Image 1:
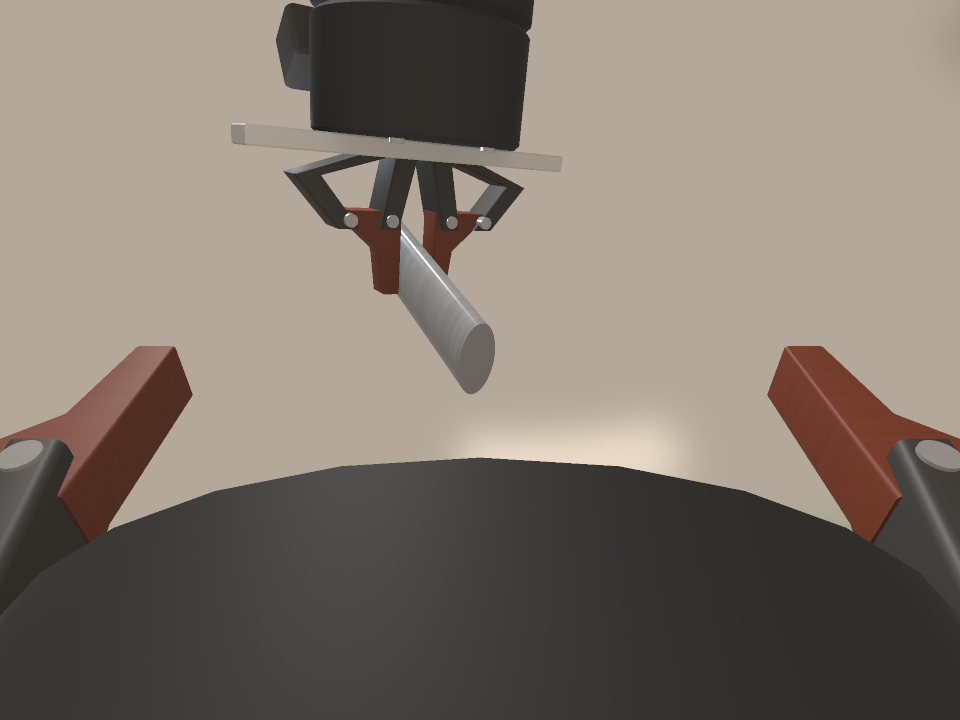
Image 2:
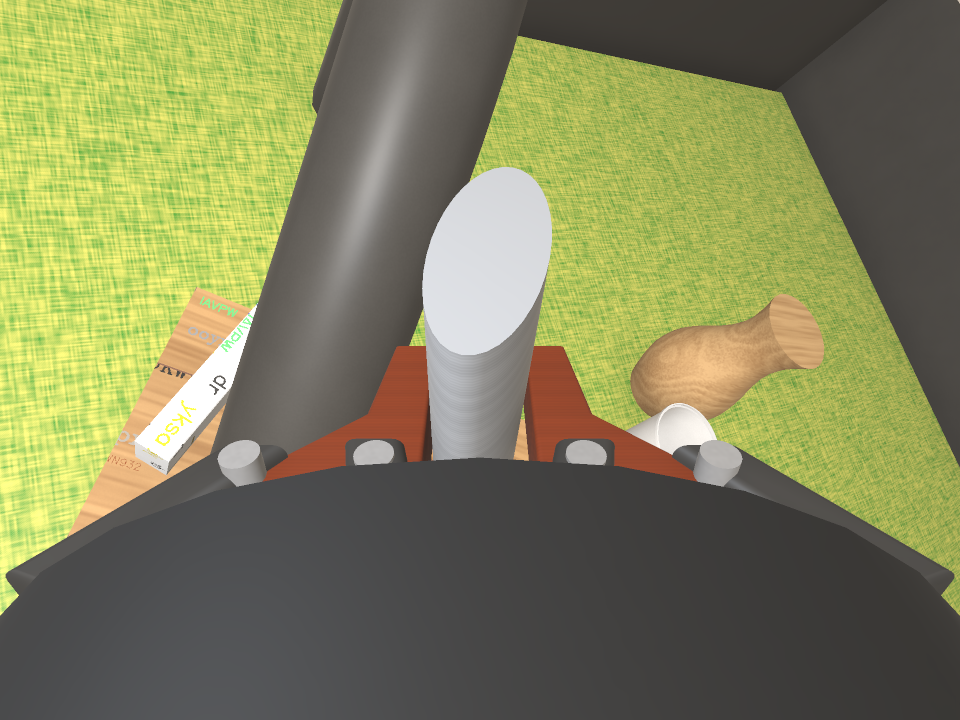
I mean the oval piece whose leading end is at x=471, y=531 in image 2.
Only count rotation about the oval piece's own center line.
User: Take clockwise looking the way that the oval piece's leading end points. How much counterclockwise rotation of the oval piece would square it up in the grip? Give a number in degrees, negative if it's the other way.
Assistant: 11
